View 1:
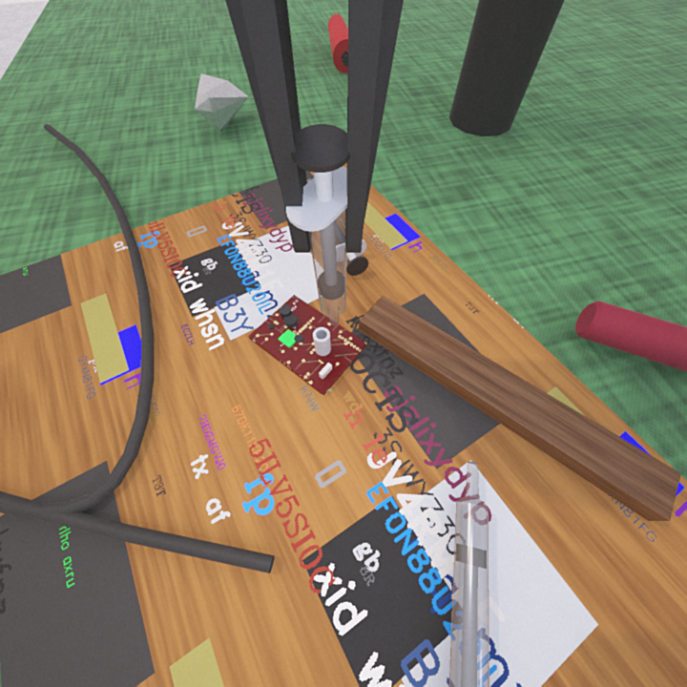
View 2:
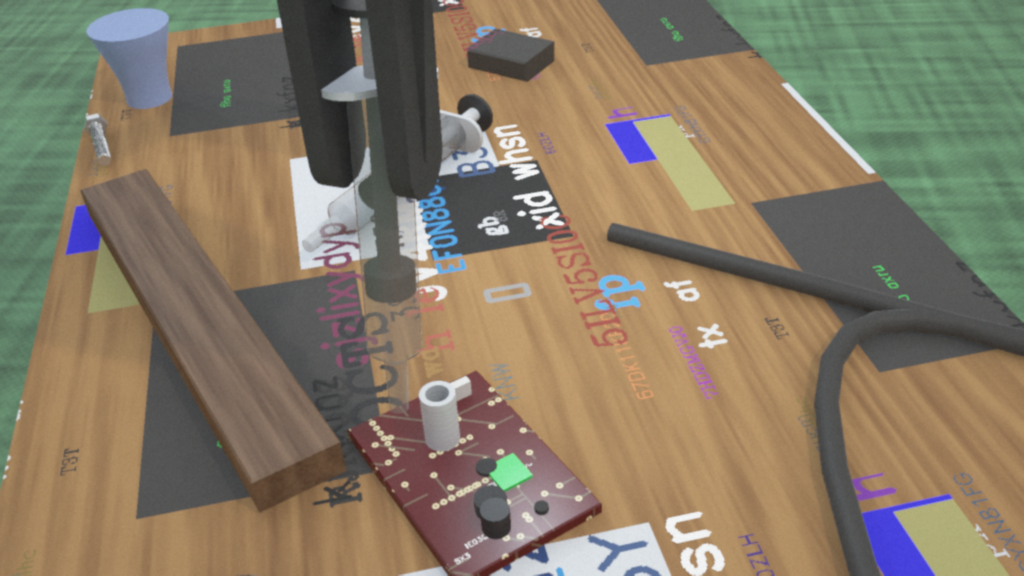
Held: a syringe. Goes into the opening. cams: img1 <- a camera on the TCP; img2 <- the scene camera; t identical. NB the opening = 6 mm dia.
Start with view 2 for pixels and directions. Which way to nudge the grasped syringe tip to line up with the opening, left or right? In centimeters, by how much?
1.0 cm right

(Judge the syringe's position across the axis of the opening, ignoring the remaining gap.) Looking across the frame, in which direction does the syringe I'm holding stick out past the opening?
To the left.

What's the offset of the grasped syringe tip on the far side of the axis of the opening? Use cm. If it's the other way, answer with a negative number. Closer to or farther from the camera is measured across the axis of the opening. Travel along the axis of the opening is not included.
-0.3

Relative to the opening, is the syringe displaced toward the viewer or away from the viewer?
Toward the viewer

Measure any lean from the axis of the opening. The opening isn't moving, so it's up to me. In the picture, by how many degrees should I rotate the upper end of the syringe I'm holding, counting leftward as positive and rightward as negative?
4.0°

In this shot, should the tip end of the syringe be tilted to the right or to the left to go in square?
It should be tilted to the right.

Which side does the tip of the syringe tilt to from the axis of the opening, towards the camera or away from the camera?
towards

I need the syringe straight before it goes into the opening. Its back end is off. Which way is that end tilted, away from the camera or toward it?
Away from the camera.
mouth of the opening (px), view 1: [321, 334]
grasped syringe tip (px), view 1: [334, 322]
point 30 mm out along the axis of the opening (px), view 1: [317, 298]
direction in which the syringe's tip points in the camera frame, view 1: [0.01, 0.38, 0.93]
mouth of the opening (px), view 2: [437, 393]
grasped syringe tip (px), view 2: [399, 407]
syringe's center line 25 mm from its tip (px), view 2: [393, 319]
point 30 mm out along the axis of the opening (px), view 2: [424, 296]
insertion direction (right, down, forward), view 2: [0.05, 0.79, 0.61]
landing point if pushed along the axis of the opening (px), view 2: [399, 409]
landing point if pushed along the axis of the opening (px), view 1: [334, 322]

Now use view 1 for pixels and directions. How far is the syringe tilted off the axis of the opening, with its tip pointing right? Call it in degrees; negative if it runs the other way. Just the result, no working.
1.1

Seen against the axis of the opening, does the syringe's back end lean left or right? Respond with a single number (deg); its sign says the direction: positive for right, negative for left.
-1.1
